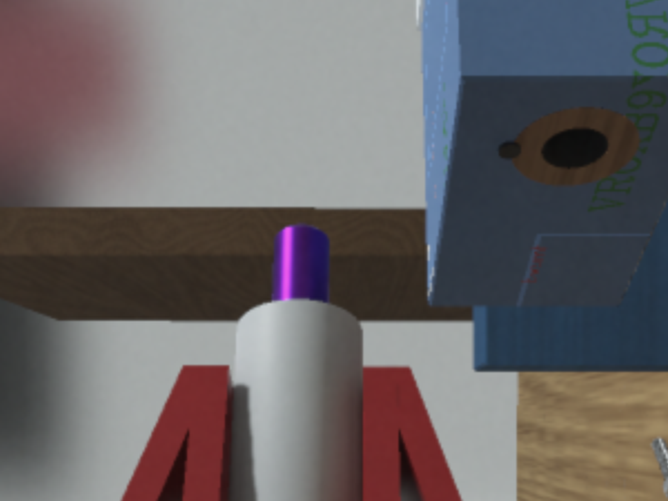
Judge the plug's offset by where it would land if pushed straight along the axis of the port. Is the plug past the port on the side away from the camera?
Yes
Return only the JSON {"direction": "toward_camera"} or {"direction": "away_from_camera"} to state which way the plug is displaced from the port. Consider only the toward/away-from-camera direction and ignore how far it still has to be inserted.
{"direction": "away_from_camera"}
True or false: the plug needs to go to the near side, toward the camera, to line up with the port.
True
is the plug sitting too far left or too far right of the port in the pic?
too far left
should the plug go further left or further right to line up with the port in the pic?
further right
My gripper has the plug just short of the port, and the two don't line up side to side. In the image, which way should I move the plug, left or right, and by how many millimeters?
Right, 25.4 mm
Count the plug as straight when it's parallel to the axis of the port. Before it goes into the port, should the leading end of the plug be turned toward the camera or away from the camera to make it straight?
toward
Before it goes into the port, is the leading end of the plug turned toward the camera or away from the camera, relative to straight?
away
